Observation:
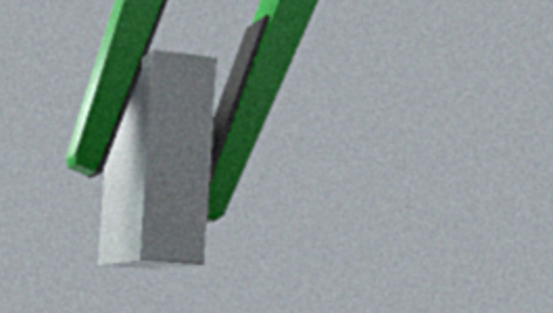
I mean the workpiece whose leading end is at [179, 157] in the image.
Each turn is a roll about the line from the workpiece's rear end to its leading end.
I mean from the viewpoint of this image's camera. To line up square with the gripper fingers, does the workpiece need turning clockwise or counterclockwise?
Clockwise

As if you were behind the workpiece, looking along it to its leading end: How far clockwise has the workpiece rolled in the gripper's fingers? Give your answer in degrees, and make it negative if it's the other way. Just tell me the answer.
17

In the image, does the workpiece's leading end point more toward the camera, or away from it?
Toward

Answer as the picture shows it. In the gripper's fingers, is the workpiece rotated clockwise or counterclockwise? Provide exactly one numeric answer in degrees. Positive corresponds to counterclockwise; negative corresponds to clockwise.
17

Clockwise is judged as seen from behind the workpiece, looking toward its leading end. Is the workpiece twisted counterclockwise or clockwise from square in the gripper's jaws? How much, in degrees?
Clockwise, 17°
